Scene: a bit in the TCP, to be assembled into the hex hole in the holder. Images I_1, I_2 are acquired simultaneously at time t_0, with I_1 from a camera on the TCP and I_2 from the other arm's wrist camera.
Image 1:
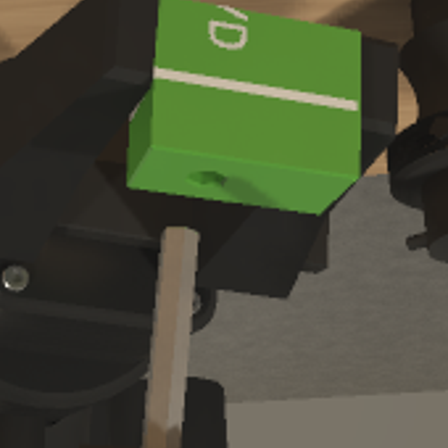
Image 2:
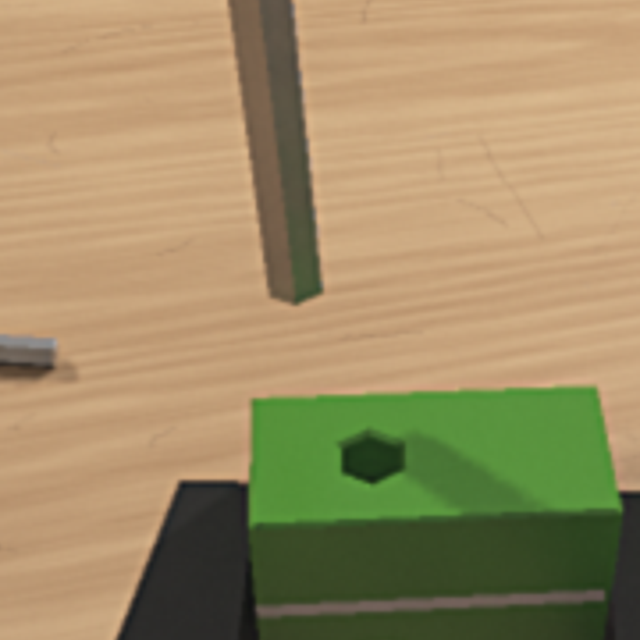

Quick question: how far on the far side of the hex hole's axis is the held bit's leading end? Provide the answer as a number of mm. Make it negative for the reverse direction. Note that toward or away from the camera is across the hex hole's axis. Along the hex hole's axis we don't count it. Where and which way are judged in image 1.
-9

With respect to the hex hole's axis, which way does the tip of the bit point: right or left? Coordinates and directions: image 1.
Right

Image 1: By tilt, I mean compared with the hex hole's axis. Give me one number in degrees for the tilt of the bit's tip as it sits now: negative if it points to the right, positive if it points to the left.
-2.7°

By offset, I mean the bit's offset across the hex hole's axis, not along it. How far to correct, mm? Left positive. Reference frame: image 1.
-3 mm

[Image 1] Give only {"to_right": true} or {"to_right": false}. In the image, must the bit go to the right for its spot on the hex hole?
{"to_right": true}
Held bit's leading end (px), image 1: [180, 231]
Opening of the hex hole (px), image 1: [206, 179]
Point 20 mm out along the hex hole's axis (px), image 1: [201, 321]
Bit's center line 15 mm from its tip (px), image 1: [170, 346]
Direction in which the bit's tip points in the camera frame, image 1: [0.09, -0.97, 0.22]
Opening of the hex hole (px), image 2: [370, 456]
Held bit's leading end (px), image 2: [296, 287]
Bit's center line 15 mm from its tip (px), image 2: [277, 133]
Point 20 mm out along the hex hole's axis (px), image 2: [366, 265]
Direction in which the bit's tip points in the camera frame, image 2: [0.02, 0.70, 0.72]
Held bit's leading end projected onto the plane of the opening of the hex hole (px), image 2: [302, 387]
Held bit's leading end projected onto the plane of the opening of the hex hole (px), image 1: [183, 150]

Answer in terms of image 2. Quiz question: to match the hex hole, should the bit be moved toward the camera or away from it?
Toward it

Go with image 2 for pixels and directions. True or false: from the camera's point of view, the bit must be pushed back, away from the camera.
False
